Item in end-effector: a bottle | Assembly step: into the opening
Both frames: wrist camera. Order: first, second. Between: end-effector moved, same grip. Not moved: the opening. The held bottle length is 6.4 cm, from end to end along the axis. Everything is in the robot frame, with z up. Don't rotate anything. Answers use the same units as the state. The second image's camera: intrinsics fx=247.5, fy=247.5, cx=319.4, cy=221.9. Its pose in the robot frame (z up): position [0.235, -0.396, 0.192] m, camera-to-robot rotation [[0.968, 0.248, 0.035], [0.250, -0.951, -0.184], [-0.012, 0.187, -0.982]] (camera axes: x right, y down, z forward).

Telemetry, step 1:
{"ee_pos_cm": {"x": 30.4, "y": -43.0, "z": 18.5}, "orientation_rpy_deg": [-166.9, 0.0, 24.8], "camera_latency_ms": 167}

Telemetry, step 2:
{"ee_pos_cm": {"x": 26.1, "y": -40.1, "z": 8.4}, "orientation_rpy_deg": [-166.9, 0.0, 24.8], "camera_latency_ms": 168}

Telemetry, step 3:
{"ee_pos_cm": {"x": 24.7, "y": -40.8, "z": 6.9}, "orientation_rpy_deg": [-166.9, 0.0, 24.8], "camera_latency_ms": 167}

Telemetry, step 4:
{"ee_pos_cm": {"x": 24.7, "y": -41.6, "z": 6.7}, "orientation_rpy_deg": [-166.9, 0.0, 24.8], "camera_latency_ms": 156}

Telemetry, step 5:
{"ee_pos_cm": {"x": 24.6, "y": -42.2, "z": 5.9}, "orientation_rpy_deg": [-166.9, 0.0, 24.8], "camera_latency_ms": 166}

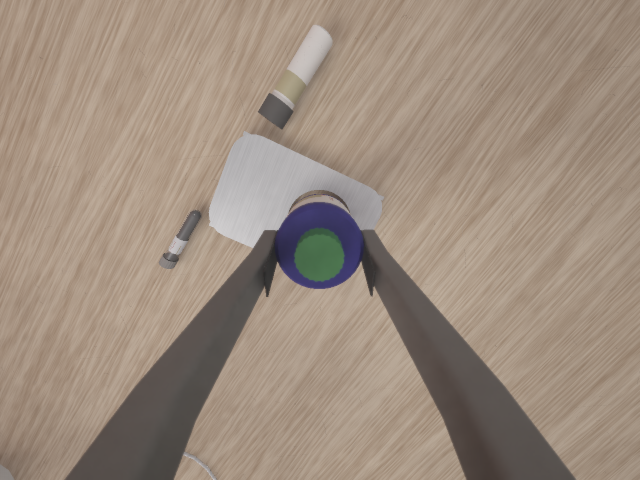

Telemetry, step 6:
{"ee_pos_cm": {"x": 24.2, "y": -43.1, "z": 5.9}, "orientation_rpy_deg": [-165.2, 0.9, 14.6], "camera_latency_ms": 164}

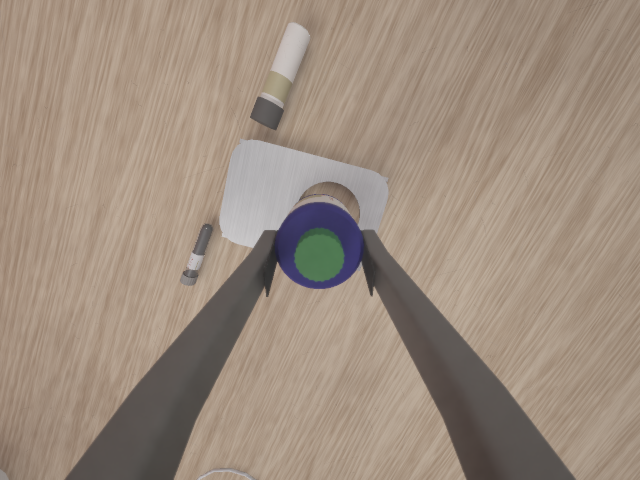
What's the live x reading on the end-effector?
24.2 cm

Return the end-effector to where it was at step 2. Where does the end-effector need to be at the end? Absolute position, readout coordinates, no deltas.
{"x": 26.1, "y": -40.1, "z": 8.4}
